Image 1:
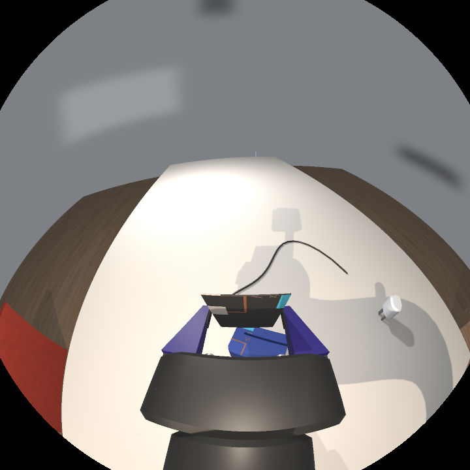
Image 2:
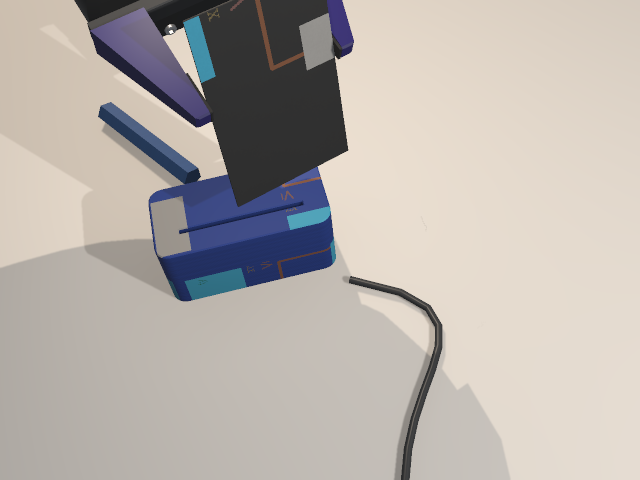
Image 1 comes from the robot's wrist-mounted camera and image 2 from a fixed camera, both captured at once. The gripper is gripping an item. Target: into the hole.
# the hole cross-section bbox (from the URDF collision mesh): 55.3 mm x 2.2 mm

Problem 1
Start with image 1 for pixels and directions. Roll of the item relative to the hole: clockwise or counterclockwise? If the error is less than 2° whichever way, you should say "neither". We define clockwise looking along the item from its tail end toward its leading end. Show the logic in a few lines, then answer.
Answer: Across its leading end, its midline runs from (222, 326) to (271, 326)
Matched to the hole, that would run from (224, 319) to (270, 334)
So it's rolled about 19° counterclockwise
=> Counterclockwise
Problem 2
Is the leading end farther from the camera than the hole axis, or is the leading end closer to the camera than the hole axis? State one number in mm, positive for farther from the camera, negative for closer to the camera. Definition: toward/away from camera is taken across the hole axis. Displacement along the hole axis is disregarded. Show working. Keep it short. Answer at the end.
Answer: Image 1: leading end at (246, 327), hole at (267, 340)
Image 2: leading end at (294, 178), hole at (240, 217)
Let g be the gap along the axis, d the offset away from image 1's camera, and s the offset to the right in image 1
s ≈ -25.5 mm
In image 1 it looks 4.1 mm out along the axis: 0.31 g + 0.93 d + 0.2 s = 4.1
In image 2 it looks 10.0 mm out along the axis: 0.63 g - 0.78 d - 0.05 s = 10.0
Solving: g = 18.5 mm, d = 3.7 mm
=> +3.7
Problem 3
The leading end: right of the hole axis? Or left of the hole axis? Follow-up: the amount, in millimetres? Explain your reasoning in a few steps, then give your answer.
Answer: Leading end at (246, 327), hole at (267, 340)
Gap along the axis ≈ 18.6 mm
Pushed straight in, it lands at (246, 332)
Its miss has a component of 22.7 px left
Scale that way ≈ 0.89 px/mm
Offset = 22.7 / 0.89 = 25.5 mm
=> 25.5 mm left
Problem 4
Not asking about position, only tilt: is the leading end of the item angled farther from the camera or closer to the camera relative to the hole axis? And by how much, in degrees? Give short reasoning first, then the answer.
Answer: Leading end at (246, 327)
50 mm back along its center line: (246, 313)
If it were straight, that would be at (248, 305)
The difference has a component of 8.1 px closer to the camera
At about 1.12 px/mm, that's 8.1 / 1.12 = 7.2 mm
Its tail end leans asin(7.2 / 50) = 8° that way, so its leading end points farther from the camera
=> 8° farther
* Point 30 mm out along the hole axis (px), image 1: (271, 331)
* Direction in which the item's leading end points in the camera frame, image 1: [0.06, 0.70, 0.71]
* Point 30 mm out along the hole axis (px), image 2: (228, 172)
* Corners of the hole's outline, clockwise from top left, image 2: (179, 229), (301, 200), (302, 204), (179, 233)
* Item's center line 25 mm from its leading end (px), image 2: (284, 131)
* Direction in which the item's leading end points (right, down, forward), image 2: [0.14, 0.68, 0.72]
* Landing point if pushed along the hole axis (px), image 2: (298, 205)
